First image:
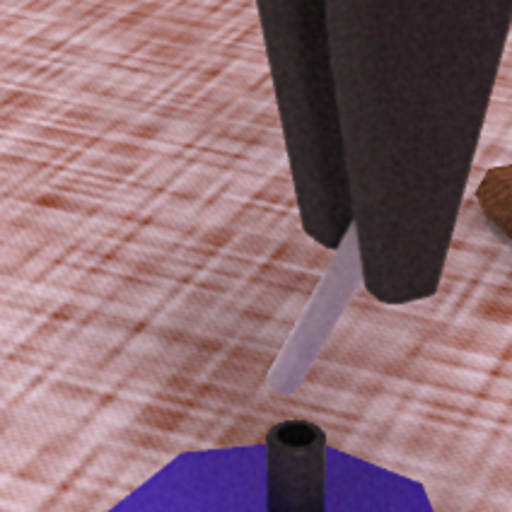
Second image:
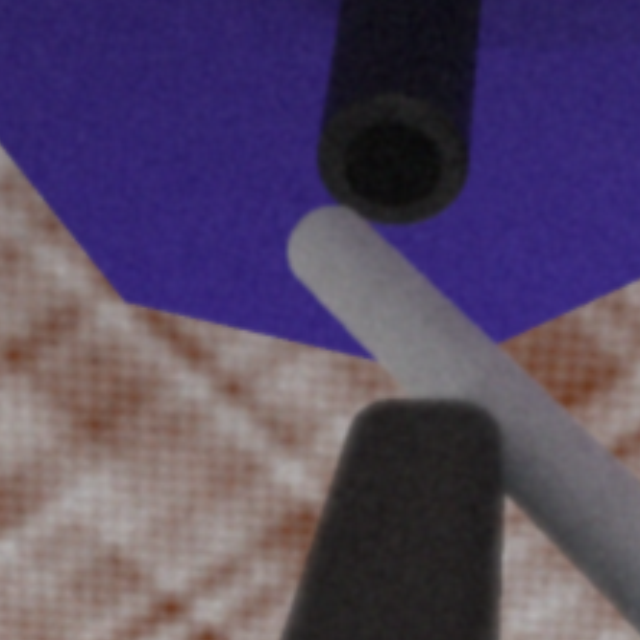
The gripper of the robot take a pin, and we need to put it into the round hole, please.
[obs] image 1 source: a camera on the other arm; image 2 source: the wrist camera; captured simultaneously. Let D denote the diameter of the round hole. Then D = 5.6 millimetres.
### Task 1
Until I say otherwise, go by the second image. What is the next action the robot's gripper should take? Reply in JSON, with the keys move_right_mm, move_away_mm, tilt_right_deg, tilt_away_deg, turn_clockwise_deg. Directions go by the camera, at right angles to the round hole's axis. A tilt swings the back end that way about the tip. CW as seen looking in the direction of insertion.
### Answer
{"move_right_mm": 3.0, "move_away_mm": -1.1, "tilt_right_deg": -24, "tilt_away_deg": 14, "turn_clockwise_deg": 0}
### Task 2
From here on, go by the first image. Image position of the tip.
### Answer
(282, 381)
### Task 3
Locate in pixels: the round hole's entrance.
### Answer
(296, 435)
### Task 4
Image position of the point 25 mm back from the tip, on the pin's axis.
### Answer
(347, 269)
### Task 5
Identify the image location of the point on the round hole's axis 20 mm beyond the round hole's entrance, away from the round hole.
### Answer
(296, 311)
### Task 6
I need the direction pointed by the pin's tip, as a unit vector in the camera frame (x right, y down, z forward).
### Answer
[-0.39, 0.45, 0.81]
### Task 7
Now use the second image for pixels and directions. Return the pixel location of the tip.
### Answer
(327, 244)
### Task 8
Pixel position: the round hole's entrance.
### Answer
(392, 165)
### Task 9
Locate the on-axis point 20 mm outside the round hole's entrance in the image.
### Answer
(368, 372)
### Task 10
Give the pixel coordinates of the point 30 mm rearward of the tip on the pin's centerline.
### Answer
(565, 481)
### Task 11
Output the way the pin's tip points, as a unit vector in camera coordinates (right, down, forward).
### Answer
[-0.44, -0.42, 0.79]
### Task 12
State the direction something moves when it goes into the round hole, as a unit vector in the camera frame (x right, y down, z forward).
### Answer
[0.00, -0.61, 0.79]
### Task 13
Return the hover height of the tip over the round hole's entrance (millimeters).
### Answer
7.3 mm
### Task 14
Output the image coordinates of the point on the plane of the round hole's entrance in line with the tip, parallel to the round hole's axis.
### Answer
(337, 174)
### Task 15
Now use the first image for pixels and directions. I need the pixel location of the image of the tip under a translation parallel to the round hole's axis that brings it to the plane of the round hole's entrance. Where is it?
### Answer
(282, 425)
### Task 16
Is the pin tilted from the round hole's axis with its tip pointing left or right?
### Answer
Left
